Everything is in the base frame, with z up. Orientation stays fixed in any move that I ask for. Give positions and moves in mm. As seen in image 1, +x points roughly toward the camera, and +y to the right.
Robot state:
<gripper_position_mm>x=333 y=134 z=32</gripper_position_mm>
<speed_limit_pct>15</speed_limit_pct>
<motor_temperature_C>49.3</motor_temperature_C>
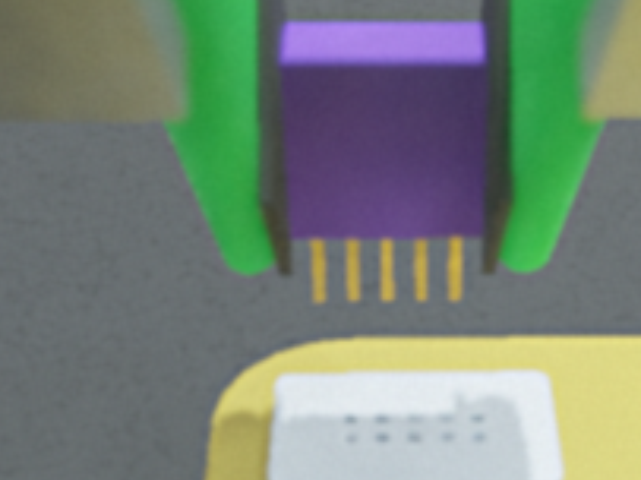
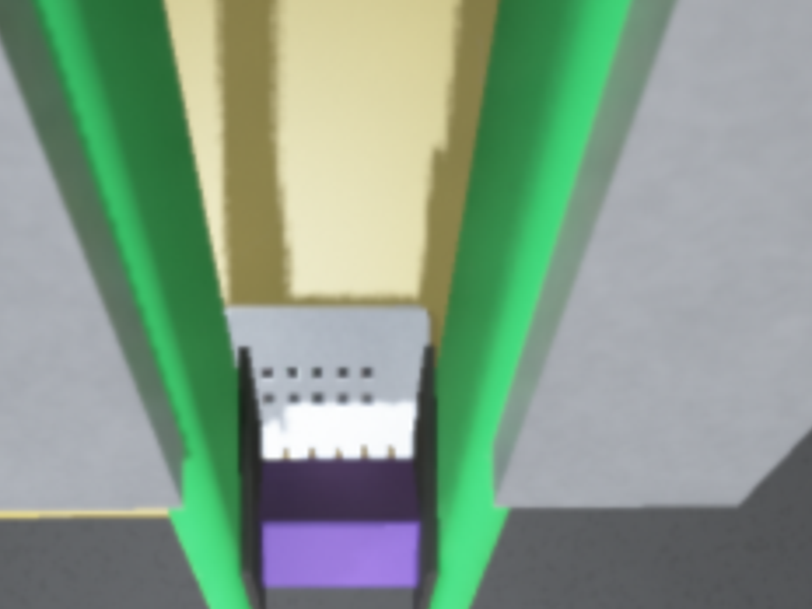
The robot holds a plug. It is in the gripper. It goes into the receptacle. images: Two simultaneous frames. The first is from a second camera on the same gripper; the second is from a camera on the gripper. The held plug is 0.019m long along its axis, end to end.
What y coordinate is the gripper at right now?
134
